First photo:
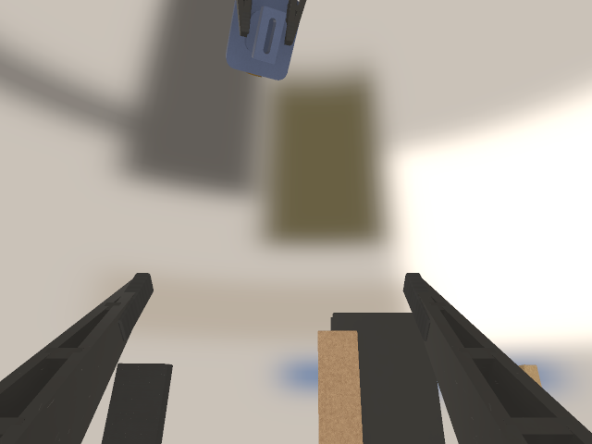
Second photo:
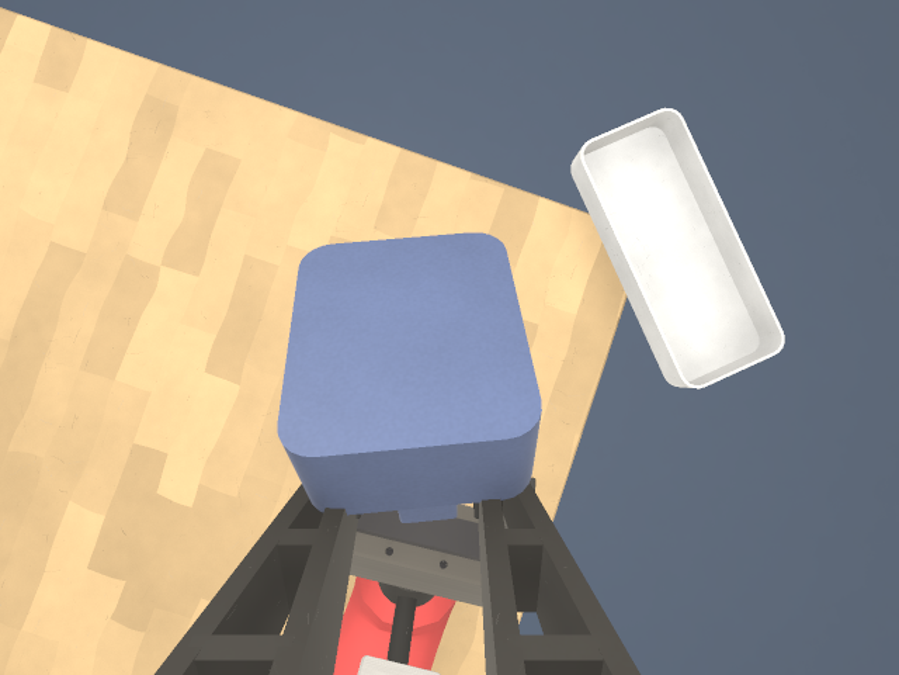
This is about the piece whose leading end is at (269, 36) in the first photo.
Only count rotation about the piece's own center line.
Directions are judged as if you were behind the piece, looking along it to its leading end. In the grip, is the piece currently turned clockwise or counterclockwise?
Counterclockwise
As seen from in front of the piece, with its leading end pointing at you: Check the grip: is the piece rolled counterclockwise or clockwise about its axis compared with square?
Clockwise
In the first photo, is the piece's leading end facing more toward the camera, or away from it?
Toward
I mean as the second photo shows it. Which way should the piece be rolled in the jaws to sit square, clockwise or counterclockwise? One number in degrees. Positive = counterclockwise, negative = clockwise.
-5
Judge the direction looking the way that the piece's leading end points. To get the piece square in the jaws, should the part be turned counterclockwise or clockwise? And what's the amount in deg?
Clockwise, 5°
